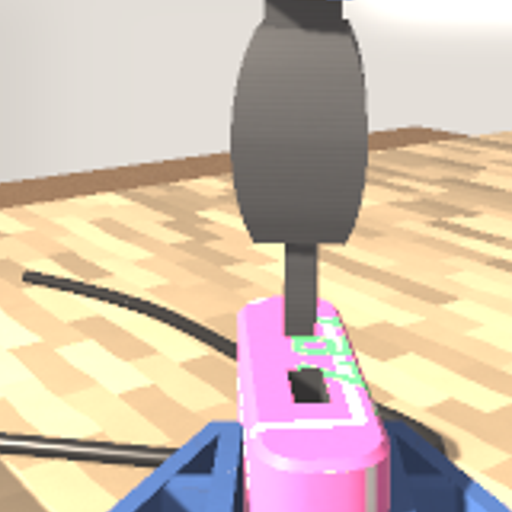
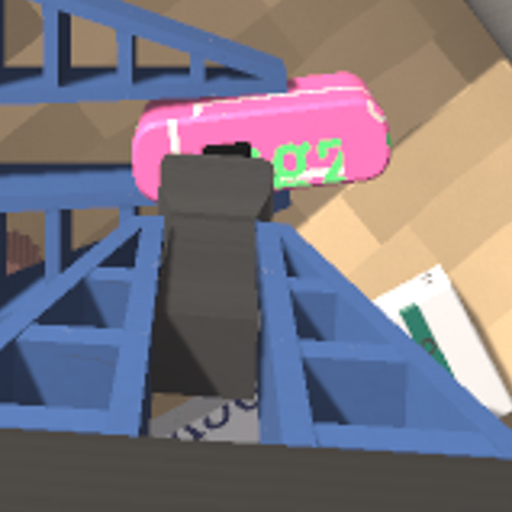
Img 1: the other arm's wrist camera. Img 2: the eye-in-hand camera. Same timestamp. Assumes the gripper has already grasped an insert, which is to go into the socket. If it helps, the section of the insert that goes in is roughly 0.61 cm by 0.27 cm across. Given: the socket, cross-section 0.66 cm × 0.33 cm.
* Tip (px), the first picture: [301, 323]
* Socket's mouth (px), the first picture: [308, 385]
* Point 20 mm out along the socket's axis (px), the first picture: [308, 161]
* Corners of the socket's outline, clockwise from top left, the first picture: [286, 369], [321, 367], [331, 402], [293, 404]
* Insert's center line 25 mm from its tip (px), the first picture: [304, 39]
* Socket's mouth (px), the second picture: [227, 155]
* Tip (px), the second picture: [219, 165]
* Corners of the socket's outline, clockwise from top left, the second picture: [201, 146], [250, 140], [253, 165], [204, 170]
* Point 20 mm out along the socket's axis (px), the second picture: [227, 211]
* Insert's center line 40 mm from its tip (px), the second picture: [207, 317]
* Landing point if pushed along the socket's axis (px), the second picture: [219, 151]
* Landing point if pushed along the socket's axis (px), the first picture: [300, 390]
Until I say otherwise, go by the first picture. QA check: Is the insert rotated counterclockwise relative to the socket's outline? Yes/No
No
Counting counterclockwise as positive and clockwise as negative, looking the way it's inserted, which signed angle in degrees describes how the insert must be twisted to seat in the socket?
9°
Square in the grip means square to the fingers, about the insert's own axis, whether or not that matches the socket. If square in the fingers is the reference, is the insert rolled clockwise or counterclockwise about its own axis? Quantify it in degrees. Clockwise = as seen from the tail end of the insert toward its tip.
0°
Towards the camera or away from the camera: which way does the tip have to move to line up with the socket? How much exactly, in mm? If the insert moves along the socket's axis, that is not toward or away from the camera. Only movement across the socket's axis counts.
Away, 1.0 mm
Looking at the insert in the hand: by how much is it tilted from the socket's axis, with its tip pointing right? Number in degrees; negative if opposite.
0
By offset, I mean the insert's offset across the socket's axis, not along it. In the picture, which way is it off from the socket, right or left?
left
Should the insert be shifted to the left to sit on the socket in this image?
No
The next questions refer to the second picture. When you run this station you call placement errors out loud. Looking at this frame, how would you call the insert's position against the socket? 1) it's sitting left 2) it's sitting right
1
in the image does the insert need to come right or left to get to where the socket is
right
